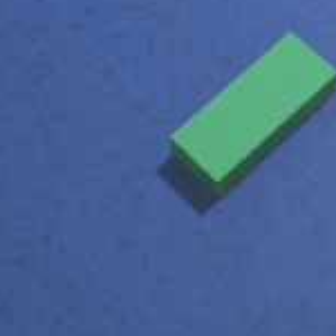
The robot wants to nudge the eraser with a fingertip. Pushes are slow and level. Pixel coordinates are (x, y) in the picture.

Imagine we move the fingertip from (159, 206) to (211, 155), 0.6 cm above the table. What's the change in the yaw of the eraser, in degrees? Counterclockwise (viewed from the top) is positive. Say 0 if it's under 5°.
0
